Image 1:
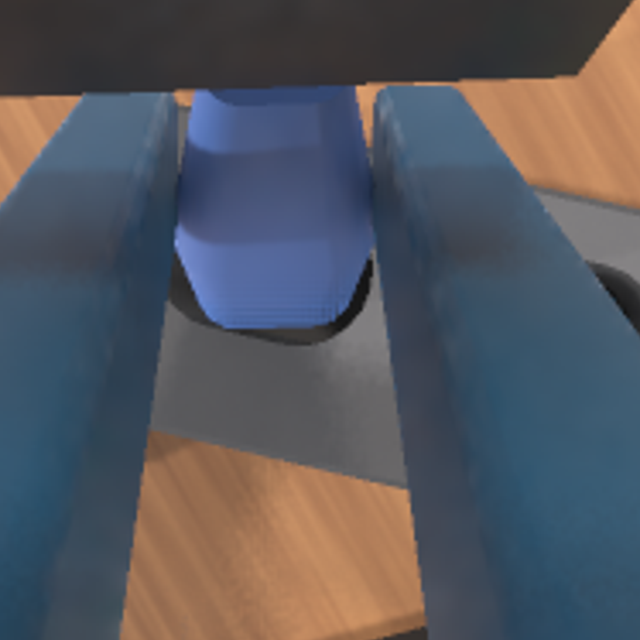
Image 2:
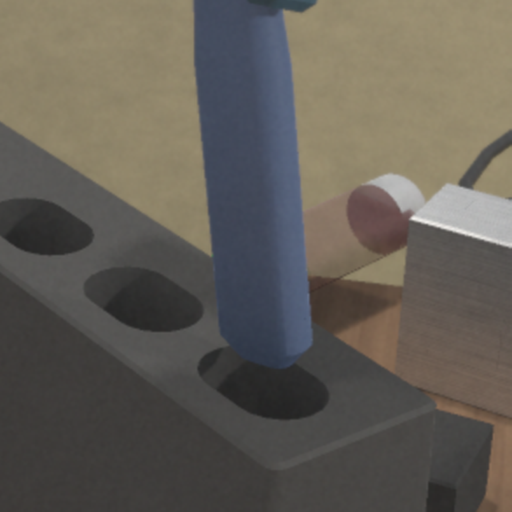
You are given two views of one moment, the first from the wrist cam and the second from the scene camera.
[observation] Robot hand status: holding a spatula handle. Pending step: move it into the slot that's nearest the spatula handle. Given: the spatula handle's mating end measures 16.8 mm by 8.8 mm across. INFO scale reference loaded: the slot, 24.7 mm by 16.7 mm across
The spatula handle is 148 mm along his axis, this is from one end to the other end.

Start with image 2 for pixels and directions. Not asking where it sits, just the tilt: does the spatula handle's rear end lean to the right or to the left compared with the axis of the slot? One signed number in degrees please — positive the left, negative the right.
7.3
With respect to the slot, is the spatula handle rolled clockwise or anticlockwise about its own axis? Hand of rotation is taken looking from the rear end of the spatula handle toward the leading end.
anticlockwise
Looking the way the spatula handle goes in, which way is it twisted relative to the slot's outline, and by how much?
Counterclockwise, 15.9°
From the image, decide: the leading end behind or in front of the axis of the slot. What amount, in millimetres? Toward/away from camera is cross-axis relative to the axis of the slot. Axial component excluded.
3.5 mm behind
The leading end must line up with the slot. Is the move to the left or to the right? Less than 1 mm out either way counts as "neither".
neither
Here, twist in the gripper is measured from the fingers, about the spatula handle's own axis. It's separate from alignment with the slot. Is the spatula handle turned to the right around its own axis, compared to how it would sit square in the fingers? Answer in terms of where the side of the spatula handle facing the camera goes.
yes
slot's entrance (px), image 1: (263, 262)
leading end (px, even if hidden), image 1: (275, 290)
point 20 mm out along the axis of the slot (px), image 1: (242, 255)
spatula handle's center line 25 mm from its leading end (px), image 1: (275, 263)
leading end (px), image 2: (267, 356)
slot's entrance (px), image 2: (262, 381)
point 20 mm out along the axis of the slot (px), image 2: (269, 277)
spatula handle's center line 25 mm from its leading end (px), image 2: (256, 226)
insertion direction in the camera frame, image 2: [0.02, 0.91, 0.42]
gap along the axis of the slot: 2.8 mm
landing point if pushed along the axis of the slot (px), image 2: (266, 370)
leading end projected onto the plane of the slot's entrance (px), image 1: (277, 291)
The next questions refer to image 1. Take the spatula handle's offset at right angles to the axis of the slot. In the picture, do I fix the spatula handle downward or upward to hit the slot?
Fix it upward in the picture.
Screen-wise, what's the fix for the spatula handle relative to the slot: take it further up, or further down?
Take it further up on the screen.
